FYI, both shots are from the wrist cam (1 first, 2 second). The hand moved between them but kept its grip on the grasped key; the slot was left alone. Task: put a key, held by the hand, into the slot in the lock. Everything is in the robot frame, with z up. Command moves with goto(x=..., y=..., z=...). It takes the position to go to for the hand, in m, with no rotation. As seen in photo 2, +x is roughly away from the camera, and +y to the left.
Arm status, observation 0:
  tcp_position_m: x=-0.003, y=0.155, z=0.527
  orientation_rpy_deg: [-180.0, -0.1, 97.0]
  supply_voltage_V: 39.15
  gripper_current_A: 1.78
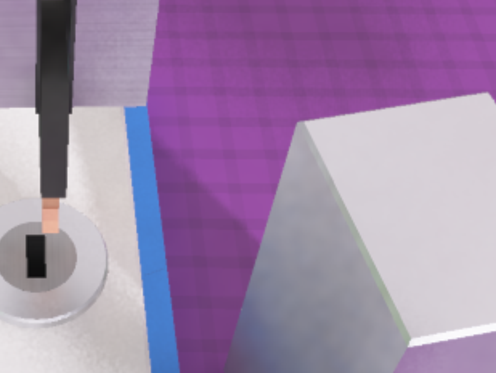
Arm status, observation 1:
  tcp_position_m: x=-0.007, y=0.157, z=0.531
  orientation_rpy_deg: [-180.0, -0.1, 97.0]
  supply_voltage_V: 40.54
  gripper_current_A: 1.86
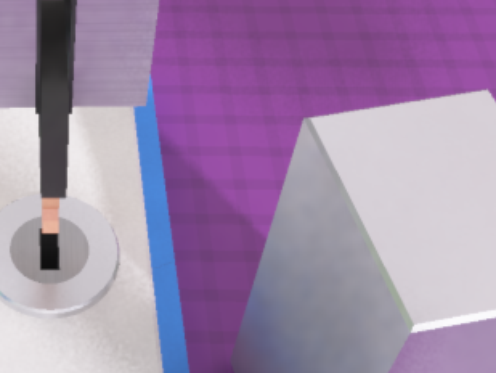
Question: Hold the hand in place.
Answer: goto(x=-0.007, y=0.157, z=0.531)
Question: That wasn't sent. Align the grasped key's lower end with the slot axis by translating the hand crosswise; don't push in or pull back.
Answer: goto(x=-0.007, y=0.157, z=0.531)
